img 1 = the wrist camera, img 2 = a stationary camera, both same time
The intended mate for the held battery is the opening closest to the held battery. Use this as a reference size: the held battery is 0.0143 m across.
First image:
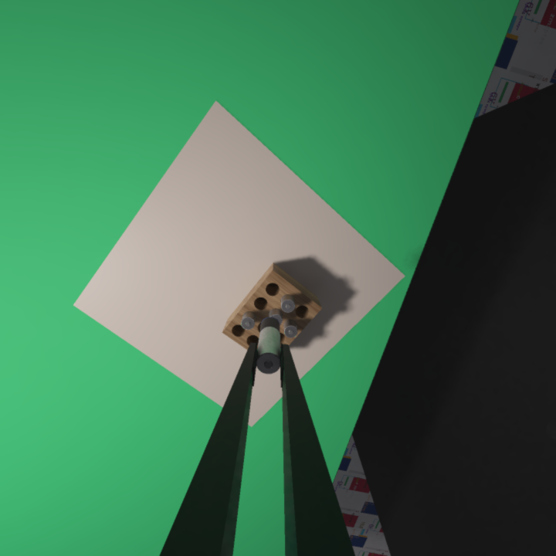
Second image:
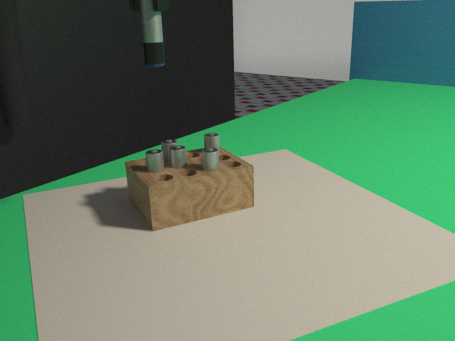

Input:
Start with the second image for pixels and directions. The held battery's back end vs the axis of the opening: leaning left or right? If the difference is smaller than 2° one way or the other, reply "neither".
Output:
neither
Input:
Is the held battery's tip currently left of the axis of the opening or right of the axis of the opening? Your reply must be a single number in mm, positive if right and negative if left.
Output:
0.0
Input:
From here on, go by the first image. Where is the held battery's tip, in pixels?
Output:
[270, 325]
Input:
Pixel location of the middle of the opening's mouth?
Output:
[272, 289]
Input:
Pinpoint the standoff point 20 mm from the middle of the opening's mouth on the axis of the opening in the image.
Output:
[272, 295]
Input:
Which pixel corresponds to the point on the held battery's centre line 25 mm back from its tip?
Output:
[269, 342]
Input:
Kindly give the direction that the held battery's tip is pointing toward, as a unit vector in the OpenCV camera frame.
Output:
[-0.01, -0.27, 0.96]
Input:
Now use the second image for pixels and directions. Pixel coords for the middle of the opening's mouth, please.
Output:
[163, 177]
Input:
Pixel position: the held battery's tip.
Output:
[155, 65]
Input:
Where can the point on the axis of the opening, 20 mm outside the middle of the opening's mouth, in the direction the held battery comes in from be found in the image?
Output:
[162, 153]
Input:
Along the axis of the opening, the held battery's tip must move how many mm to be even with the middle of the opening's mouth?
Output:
87.6 mm
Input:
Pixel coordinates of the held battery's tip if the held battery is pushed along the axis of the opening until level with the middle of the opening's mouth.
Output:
[164, 177]
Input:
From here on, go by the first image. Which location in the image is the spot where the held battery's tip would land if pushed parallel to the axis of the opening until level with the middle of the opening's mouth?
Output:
[272, 289]
